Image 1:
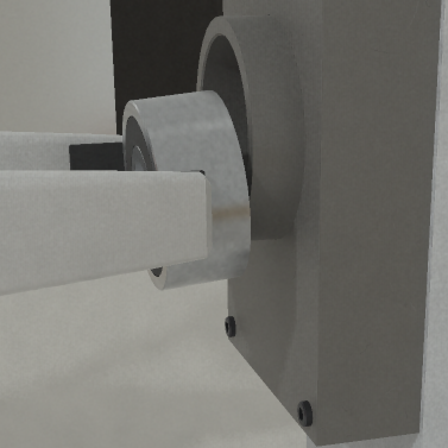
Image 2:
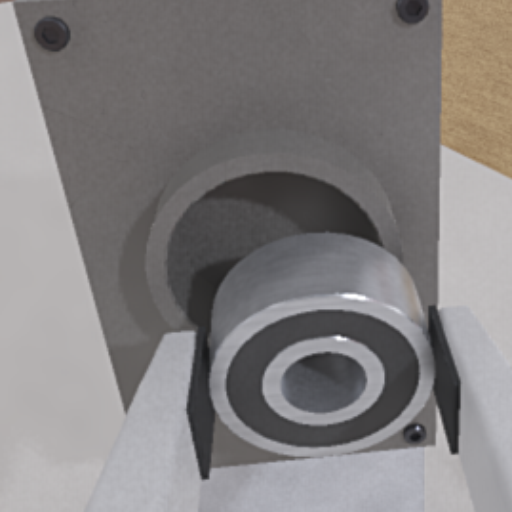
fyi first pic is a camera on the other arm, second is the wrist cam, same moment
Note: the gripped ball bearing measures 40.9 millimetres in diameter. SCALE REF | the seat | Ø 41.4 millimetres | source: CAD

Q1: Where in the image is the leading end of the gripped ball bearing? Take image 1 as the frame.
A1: (222, 185)

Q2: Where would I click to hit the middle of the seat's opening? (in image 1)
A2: (221, 132)

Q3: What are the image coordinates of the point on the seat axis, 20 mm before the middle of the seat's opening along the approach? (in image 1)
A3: (133, 136)

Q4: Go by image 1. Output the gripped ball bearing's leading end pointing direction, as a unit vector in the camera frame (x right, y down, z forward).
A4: [0.95, -0.19, 0.24]

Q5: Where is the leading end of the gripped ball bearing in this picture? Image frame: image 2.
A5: (316, 317)

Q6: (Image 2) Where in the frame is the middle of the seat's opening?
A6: (276, 270)

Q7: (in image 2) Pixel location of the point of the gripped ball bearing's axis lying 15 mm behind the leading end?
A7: (322, 372)

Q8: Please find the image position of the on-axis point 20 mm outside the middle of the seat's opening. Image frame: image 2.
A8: (276, 335)

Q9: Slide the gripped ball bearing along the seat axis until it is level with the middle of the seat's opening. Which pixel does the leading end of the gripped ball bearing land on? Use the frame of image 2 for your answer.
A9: (316, 311)

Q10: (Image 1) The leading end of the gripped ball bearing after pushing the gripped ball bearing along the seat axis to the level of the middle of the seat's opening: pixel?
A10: (230, 184)

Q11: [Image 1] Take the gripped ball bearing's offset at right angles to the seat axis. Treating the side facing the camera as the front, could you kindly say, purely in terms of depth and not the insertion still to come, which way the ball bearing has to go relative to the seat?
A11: Toward the back

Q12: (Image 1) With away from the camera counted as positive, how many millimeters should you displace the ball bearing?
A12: 5.1 mm

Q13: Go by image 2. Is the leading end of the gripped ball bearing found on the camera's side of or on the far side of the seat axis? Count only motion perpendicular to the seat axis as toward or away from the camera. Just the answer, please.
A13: Far side

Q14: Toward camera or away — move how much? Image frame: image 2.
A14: 10.1 mm toward the camera.
